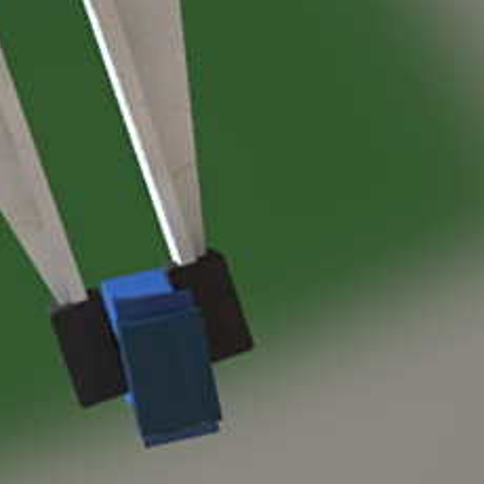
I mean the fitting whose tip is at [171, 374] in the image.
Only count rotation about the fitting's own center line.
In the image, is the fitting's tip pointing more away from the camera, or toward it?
Toward

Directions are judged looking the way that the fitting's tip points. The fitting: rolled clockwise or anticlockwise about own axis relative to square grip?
Anticlockwise

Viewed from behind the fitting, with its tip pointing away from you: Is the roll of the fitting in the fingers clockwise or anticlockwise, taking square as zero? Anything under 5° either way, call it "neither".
Anticlockwise

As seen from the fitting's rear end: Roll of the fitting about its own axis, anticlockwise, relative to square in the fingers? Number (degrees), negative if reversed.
7
